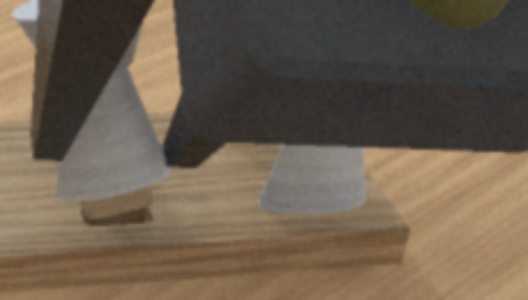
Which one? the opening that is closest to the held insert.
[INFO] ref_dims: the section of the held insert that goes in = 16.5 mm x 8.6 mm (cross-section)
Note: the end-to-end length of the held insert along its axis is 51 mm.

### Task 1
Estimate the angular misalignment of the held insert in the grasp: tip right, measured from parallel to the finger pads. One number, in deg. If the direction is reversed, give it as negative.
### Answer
19
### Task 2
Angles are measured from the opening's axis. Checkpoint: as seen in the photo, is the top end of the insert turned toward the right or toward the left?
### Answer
left
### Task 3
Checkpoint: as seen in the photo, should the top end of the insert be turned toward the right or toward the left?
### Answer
right
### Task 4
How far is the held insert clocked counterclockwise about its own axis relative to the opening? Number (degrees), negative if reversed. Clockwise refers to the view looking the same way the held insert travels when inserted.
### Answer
0
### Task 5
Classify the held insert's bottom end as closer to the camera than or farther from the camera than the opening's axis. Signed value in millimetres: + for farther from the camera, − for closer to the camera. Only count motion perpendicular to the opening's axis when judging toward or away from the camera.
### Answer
-7.8
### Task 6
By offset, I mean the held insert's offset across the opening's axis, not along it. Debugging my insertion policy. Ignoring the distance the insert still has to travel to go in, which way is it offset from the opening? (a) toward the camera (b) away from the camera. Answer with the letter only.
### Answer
a
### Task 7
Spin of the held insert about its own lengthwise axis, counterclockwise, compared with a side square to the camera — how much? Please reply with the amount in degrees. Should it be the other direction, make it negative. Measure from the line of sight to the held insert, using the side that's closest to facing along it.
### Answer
8
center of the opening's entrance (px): (116, 214)
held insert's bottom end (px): (117, 204)
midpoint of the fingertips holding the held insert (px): (112, 154)
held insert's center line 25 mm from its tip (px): (101, 108)
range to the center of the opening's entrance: 28.0 cm
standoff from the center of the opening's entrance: 7.7 mm
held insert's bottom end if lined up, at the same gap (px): (118, 187)
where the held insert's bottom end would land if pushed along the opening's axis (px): (114, 232)
